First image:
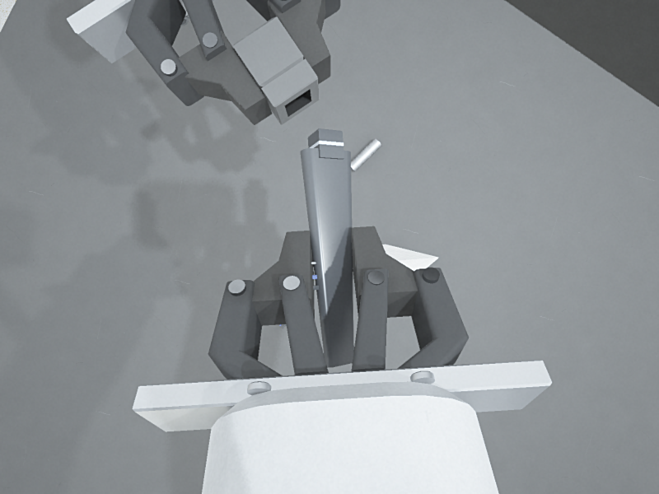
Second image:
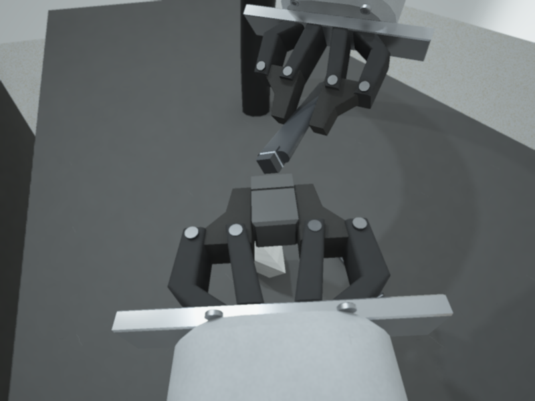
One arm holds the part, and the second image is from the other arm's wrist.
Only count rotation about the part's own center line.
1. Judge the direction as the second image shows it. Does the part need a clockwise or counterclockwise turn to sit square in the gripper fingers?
clockwise
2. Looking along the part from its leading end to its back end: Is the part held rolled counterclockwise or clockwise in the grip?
counterclockwise
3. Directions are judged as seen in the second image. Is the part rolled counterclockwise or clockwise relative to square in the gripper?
counterclockwise
